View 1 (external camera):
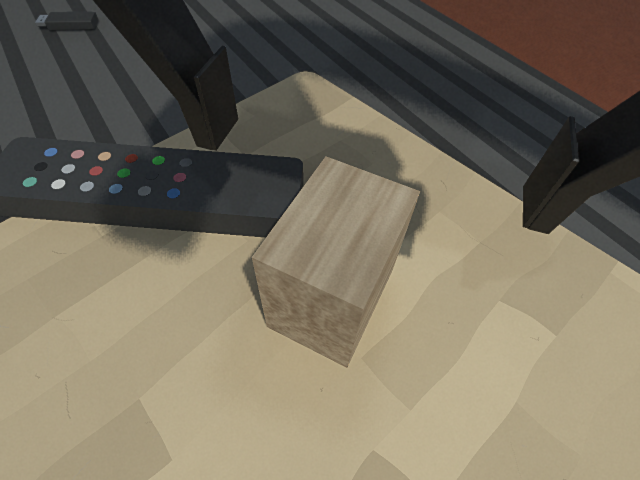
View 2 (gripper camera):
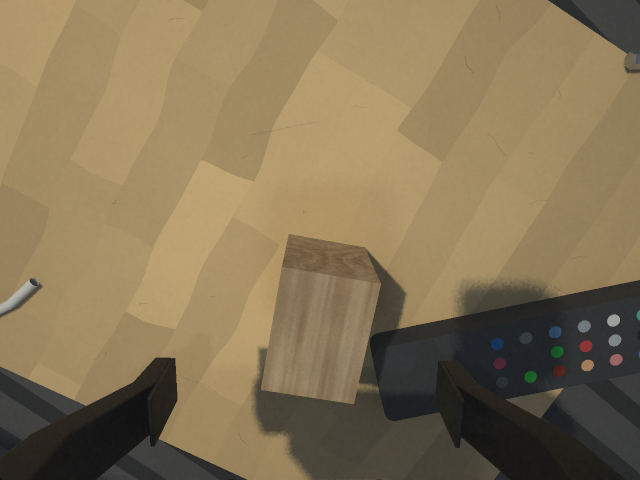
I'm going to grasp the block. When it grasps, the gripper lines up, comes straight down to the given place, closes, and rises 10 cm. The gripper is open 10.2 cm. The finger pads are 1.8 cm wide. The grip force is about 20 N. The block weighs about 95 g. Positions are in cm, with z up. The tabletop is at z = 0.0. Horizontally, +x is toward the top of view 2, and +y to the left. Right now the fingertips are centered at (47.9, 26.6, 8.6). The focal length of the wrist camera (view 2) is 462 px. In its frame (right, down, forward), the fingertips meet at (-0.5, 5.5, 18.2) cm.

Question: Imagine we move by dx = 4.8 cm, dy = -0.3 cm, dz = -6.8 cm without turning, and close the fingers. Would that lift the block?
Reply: No
